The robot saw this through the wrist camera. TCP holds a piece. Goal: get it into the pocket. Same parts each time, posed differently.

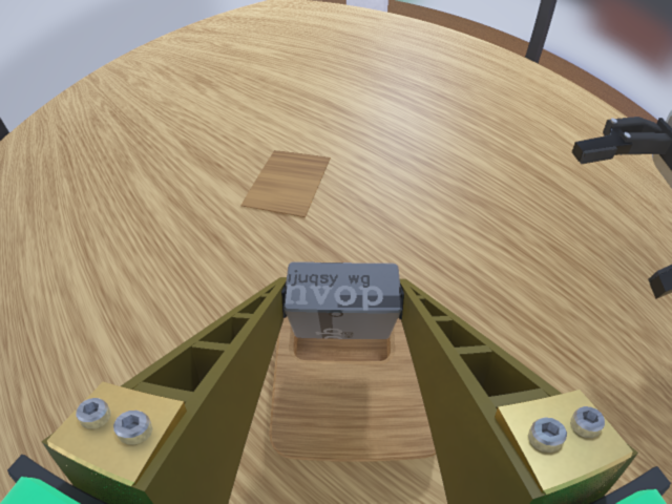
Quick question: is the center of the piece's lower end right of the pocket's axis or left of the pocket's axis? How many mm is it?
0.0 mm
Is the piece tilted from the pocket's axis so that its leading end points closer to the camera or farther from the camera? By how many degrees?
0°
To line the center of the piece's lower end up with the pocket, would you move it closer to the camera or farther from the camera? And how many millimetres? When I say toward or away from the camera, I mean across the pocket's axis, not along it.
0.0 mm

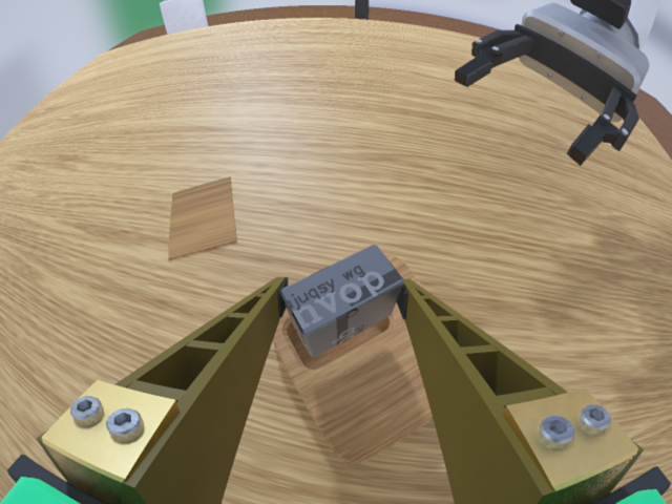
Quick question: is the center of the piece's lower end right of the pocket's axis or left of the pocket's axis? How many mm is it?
1.9 mm right
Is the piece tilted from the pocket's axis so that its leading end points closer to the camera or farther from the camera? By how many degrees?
0°
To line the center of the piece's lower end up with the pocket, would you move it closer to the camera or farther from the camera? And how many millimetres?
2.9 mm farther

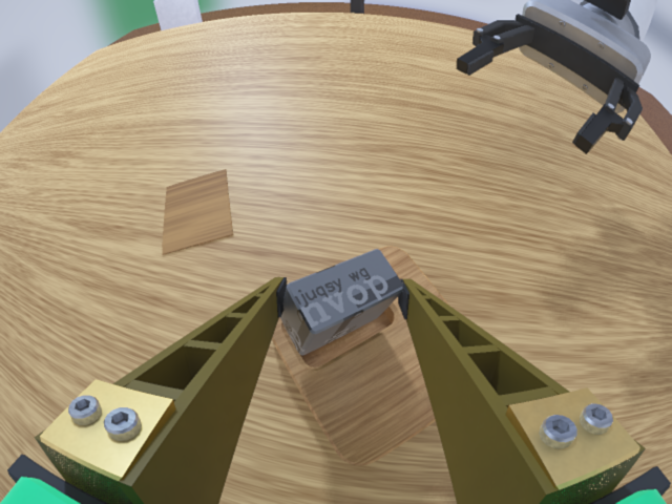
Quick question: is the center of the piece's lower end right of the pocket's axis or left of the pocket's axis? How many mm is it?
4.5 mm left
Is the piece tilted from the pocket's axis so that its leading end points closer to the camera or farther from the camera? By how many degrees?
0°
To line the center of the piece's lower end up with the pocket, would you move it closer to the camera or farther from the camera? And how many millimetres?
2.1 mm farther
